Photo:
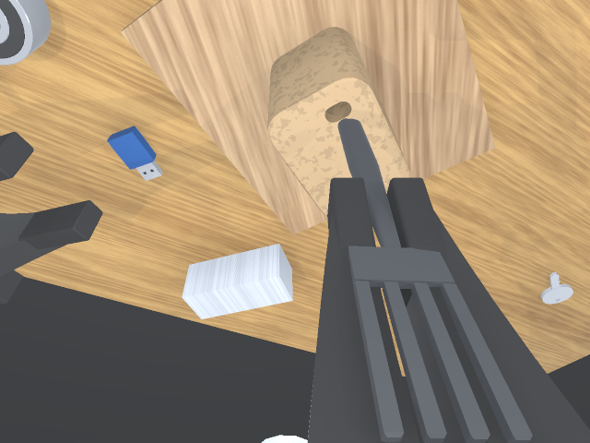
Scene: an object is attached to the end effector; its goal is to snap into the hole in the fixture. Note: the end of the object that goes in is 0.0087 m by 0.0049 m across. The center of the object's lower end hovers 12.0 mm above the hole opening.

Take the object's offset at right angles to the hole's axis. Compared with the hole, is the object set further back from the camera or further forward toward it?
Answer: Further forward
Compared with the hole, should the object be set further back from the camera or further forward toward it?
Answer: Further back
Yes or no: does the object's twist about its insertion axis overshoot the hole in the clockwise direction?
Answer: Yes
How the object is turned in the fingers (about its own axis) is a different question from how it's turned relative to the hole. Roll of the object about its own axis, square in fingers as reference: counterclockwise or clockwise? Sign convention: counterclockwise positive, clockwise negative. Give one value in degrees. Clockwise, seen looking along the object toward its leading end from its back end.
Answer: -2
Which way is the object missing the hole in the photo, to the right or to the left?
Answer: It's missing it to the right.
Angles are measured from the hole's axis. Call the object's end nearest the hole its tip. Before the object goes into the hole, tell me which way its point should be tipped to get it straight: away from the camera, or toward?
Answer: Toward
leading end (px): [348, 122]
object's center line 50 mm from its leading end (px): [369, 185]
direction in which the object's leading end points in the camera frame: [0.00, -0.55, 0.83]
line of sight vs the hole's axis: 29°
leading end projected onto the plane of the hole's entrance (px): [344, 107]
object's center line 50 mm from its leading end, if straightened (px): [370, 211]
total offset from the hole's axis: 3.2 mm
